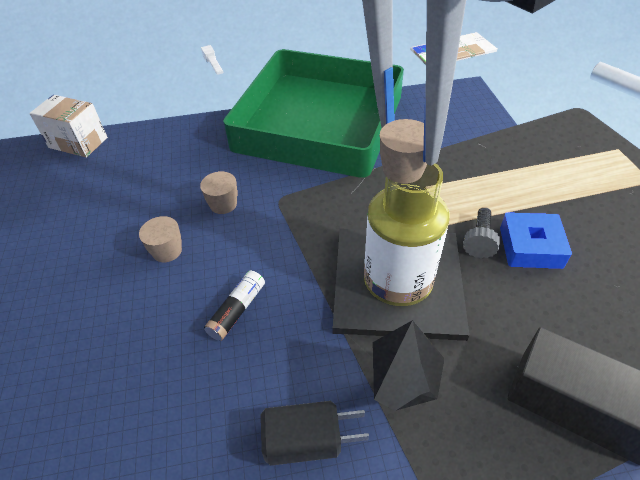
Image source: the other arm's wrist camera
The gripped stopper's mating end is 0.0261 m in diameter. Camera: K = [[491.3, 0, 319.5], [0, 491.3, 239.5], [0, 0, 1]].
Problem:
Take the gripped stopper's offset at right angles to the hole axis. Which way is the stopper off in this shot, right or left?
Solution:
It's off to the left.

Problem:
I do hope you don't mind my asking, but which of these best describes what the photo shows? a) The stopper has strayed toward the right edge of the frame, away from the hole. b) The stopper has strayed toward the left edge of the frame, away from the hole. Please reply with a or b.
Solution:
b

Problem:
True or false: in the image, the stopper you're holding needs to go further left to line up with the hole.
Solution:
False
